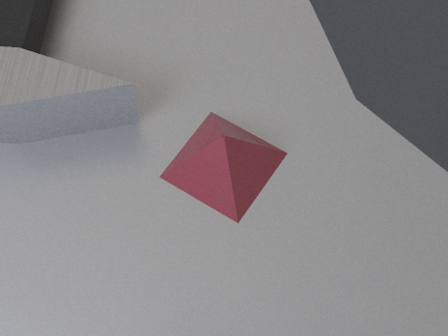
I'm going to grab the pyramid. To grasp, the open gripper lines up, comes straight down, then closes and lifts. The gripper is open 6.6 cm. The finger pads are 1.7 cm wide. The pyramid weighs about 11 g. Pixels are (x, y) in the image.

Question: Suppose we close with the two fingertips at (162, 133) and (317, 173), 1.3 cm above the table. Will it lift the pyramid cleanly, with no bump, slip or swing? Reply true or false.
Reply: false
